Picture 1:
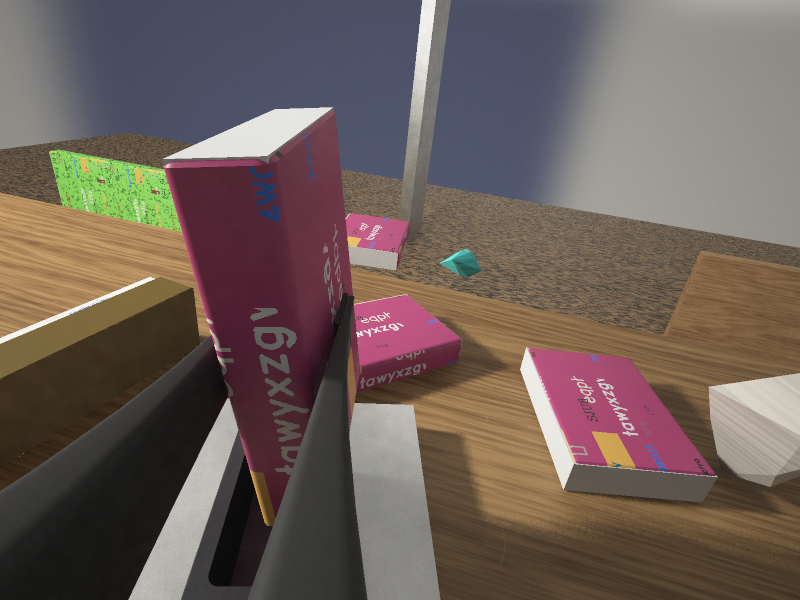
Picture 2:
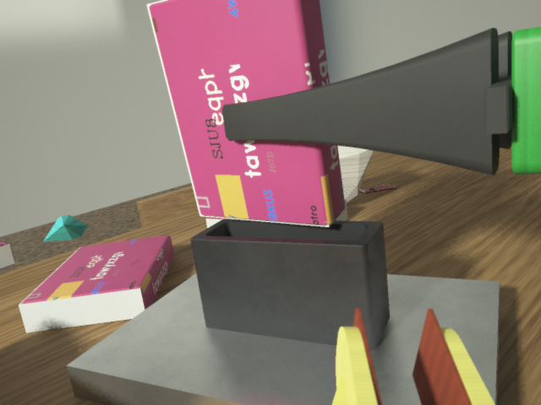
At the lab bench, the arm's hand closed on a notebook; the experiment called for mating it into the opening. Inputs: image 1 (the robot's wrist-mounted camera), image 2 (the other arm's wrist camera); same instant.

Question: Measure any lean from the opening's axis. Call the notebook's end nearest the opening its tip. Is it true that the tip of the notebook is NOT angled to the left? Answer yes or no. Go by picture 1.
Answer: yes
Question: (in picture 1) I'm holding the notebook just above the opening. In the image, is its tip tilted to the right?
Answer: Yes
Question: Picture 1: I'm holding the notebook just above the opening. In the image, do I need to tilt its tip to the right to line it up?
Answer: No
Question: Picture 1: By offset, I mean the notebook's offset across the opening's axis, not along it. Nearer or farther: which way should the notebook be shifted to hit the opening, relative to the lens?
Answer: Nearer
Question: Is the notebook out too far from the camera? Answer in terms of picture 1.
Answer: Yes
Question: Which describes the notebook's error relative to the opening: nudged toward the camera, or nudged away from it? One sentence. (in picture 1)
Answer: It's nudged away from the camera.
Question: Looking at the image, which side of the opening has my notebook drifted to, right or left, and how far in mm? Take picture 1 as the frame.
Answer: Right, 16.9 mm
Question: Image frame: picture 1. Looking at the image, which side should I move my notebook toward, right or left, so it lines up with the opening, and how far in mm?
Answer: Left, 16.9 mm
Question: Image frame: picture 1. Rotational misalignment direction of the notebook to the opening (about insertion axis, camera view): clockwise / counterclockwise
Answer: clockwise
